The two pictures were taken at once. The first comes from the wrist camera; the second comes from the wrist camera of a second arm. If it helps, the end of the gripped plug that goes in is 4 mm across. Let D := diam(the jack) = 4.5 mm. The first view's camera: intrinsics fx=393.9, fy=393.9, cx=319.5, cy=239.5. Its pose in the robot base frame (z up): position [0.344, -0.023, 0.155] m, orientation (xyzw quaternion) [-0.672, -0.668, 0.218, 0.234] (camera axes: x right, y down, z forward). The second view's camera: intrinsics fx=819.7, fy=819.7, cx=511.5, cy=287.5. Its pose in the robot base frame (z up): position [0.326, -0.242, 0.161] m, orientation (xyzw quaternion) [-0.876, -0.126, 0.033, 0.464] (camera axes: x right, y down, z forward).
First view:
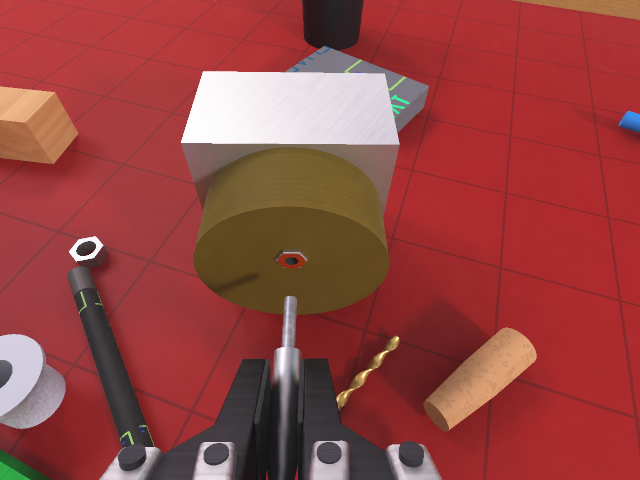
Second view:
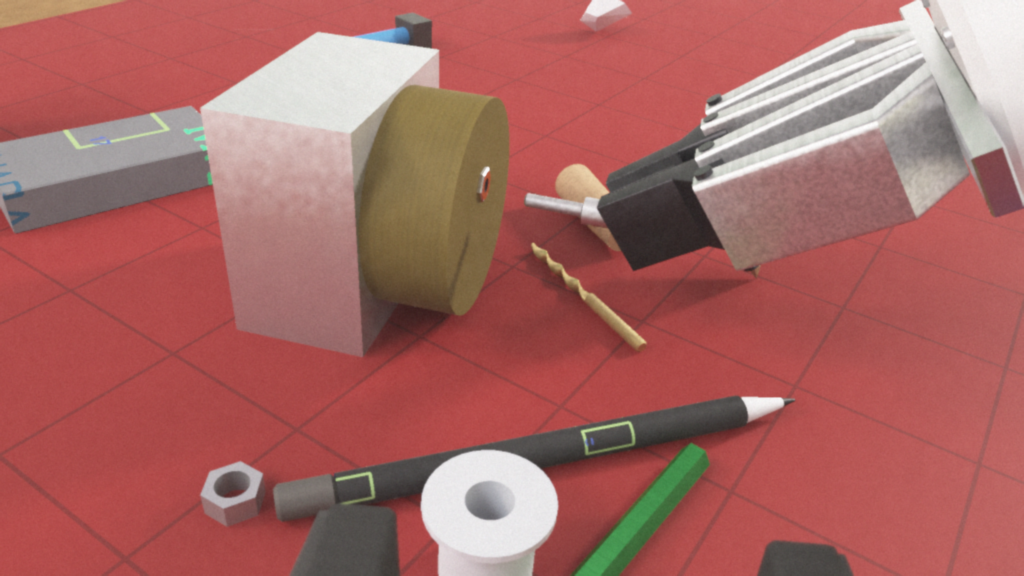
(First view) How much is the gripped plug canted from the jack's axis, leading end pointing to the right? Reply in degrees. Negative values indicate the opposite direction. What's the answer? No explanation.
+1
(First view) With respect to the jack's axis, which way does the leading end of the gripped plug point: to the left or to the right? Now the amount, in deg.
Right, 1 degree
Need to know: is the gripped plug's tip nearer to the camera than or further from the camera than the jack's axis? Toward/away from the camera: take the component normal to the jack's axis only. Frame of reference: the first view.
Further
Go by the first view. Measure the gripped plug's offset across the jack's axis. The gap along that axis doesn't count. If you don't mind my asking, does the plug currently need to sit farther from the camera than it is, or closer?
closer
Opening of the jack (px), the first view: (291, 261)
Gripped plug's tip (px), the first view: (290, 297)
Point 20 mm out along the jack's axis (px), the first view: (289, 316)
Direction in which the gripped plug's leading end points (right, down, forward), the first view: [0.00, -0.80, 0.61]
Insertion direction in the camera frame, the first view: [-0.01, -0.80, 0.61]
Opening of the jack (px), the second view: (486, 185)
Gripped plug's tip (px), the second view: (525, 199)
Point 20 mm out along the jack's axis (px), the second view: (551, 196)
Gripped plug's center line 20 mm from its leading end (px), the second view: (590, 211)
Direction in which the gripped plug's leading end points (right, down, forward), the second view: [-0.96, -0.20, 0.19]
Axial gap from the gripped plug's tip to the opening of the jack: 12.3 mm
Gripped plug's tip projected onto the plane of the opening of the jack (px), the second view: (485, 192)
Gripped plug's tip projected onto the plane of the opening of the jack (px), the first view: (291, 265)
